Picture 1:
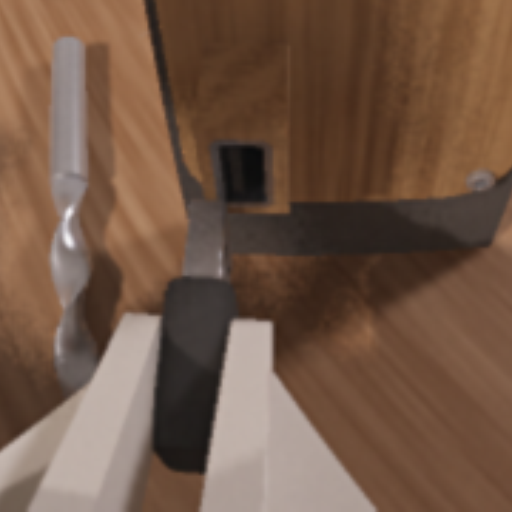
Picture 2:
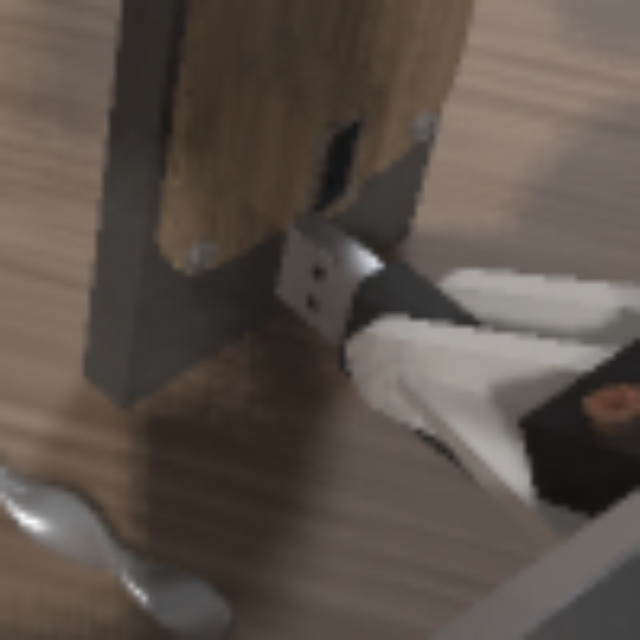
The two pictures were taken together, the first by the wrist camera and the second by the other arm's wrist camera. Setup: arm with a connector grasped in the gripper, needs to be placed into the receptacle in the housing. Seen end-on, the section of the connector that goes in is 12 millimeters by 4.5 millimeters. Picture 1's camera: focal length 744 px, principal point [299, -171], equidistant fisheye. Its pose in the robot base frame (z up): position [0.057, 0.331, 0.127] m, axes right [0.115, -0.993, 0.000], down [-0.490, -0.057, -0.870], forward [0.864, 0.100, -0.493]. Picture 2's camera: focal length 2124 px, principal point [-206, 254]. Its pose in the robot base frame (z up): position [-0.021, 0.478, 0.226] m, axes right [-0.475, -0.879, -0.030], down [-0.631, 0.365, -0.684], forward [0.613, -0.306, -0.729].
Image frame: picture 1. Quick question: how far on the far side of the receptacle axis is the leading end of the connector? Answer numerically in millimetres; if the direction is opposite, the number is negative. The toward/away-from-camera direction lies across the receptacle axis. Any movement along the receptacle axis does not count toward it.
+11.8
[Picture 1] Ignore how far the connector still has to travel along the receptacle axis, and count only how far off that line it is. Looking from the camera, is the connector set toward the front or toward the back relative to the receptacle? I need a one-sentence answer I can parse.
It is set toward the back.
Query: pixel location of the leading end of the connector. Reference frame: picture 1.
[212, 222]
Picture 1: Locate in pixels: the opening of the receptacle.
[243, 175]
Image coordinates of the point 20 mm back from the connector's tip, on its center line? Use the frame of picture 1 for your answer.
[200, 362]
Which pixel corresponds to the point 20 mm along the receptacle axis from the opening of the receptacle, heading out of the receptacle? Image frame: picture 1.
[234, 328]
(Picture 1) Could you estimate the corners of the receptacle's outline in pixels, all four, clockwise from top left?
[217, 144], [263, 145], [267, 203], [225, 202]
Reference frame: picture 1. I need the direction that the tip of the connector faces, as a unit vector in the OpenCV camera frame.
[0.00, -0.49, 0.87]
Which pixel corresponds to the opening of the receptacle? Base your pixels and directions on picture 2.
[336, 167]
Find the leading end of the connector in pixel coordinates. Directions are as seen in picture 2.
[294, 252]
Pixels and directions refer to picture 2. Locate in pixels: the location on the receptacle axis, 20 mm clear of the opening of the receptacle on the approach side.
[467, 268]
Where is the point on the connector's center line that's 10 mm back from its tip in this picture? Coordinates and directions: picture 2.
[355, 302]
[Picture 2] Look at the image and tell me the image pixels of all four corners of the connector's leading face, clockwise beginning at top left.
[287, 225], [316, 208], [301, 277], [274, 294]
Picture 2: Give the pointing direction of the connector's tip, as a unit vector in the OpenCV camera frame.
[-0.57, -0.59, 0.57]
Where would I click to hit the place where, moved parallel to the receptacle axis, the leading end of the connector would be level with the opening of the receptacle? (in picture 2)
[293, 251]
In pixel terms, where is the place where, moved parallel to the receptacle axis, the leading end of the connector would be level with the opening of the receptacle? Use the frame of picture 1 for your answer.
[212, 221]
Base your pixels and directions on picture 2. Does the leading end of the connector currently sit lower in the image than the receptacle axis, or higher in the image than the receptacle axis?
lower
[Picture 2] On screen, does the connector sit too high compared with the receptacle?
No
